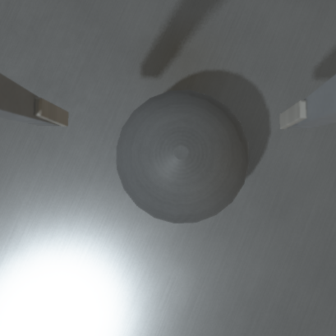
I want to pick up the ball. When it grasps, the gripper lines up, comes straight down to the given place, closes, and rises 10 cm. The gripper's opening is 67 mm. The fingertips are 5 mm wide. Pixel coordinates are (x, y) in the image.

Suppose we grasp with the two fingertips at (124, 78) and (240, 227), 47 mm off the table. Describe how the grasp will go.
It slips out of the fingers as they lift.
